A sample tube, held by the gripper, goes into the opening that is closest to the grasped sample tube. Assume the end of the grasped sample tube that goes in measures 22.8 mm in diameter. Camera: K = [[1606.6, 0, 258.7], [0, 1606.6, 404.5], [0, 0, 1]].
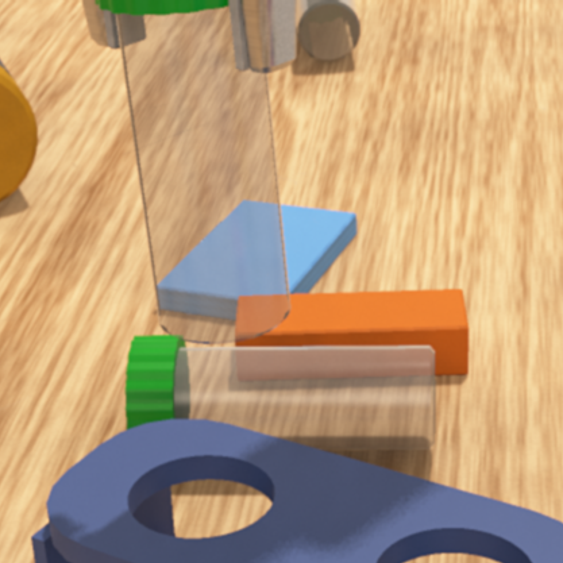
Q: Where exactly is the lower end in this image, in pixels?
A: (225,318)
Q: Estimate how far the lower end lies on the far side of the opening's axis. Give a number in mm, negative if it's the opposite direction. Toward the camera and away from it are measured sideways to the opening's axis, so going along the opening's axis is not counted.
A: 5.9
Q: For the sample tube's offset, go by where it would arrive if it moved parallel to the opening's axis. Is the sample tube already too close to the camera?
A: No
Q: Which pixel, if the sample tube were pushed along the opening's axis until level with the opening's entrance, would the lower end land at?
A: (236,474)
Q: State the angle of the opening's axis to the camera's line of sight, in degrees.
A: 56
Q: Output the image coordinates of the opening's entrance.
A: (201,494)
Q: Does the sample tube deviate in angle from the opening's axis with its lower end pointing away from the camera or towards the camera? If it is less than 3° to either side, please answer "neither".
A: towards
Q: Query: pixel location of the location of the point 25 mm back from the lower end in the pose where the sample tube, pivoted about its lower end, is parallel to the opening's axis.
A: (215,183)
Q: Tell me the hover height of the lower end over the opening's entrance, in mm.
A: 31.9
